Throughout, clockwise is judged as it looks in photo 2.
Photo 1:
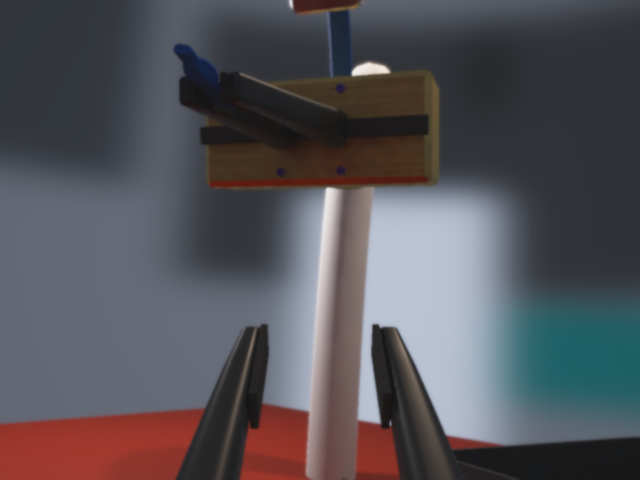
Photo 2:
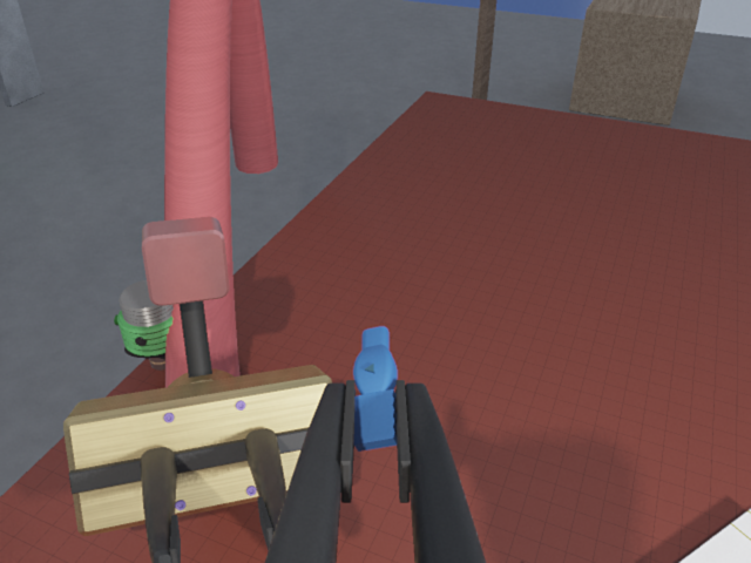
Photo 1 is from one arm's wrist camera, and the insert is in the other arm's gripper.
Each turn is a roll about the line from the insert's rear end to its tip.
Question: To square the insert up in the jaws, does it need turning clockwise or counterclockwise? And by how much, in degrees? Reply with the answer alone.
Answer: clockwise, 17°

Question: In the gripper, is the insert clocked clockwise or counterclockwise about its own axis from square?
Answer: counterclockwise
